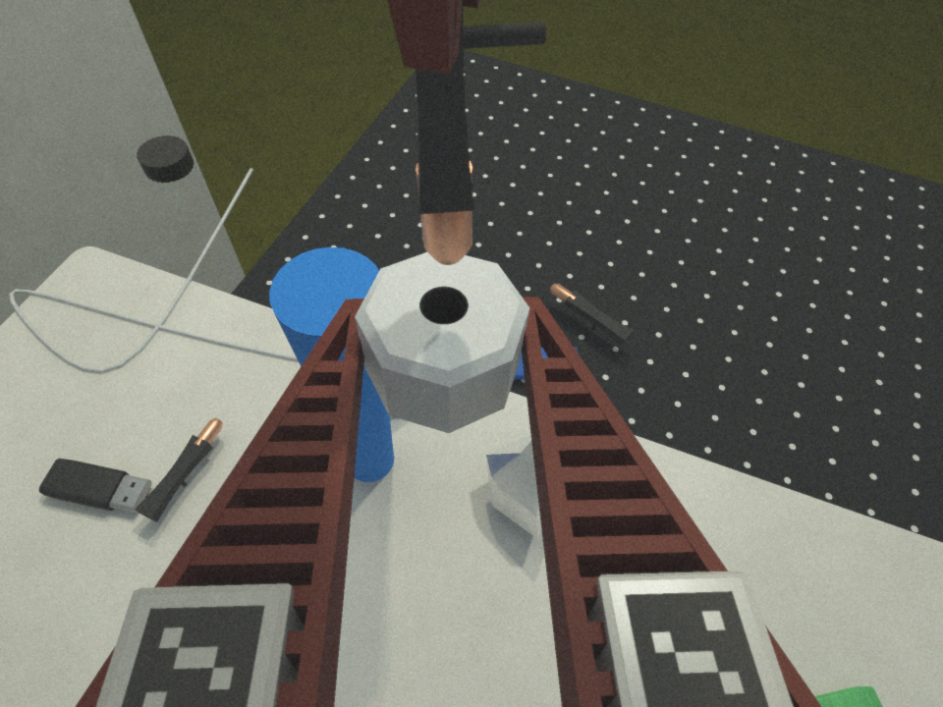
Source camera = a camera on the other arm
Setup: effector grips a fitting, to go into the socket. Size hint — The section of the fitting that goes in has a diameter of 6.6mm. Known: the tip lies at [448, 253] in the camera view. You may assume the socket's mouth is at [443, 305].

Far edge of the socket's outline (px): [444, 287]
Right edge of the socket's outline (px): [466, 305]
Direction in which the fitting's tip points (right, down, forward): [0.01, 0.55, 0.84]
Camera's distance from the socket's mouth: 9.2 cm
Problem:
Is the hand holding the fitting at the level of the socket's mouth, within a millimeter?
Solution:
No
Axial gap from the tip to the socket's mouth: 9.7 mm
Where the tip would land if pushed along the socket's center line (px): [448, 298]
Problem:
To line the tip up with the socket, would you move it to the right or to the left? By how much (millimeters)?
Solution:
Left, 0.6 mm
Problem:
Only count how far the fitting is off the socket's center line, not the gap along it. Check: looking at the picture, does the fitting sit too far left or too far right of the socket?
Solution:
Too far right
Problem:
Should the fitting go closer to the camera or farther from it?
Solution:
Closer
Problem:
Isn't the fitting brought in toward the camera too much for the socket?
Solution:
No
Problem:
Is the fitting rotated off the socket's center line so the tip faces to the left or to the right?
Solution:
Right
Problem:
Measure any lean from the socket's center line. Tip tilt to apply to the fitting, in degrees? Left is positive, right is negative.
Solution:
+2.4°
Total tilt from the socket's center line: 2.5°
